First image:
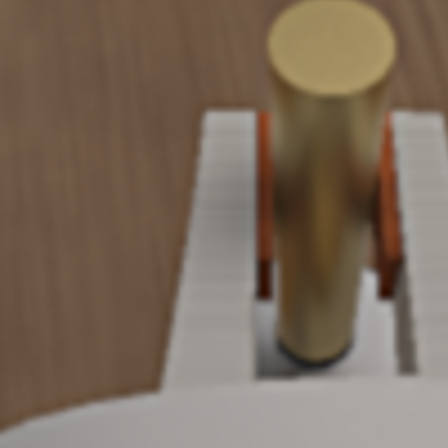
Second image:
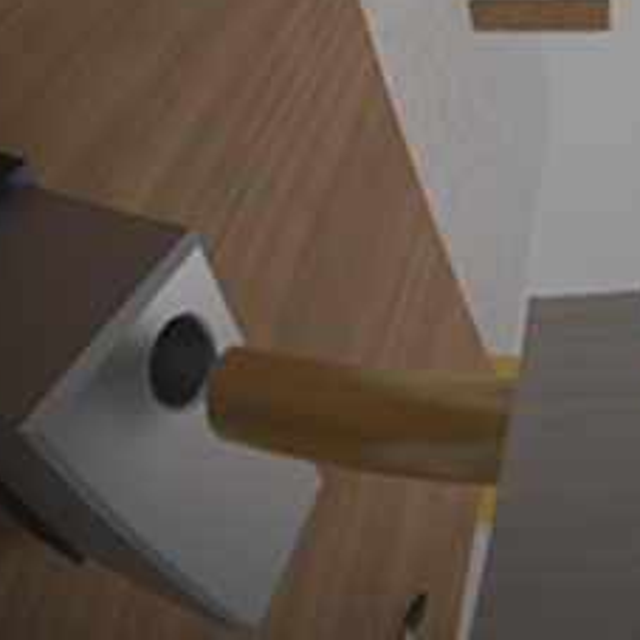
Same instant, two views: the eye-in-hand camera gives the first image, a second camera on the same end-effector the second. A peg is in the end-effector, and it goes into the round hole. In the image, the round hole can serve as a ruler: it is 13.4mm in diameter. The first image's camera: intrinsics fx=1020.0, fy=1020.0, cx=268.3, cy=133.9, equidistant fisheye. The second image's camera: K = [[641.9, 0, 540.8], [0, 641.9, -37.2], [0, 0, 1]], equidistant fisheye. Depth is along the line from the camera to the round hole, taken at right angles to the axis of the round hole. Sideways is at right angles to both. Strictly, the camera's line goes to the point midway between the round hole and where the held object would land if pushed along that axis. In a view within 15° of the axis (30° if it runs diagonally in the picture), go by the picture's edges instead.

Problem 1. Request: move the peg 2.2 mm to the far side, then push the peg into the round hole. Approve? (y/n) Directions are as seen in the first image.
No. Swing the peg's back end 3° to the near side, pivoting on its leading end. Then make that move, and push it straight in.
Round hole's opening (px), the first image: (314, 330)
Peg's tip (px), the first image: (316, 323)
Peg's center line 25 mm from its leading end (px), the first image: (320, 255)
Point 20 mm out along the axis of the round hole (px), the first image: (320, 287)
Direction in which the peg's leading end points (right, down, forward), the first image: [0.02, 0.56, 0.83]
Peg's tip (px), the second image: (235, 394)
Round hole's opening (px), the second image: (184, 363)
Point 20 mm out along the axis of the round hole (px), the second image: (316, 401)
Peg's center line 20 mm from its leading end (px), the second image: (385, 421)
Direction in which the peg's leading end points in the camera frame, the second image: [-0.99, 0.06, 0.10]
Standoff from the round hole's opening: 9.4 mm
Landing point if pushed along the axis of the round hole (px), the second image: (176, 375)
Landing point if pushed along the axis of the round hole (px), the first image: (314, 342)
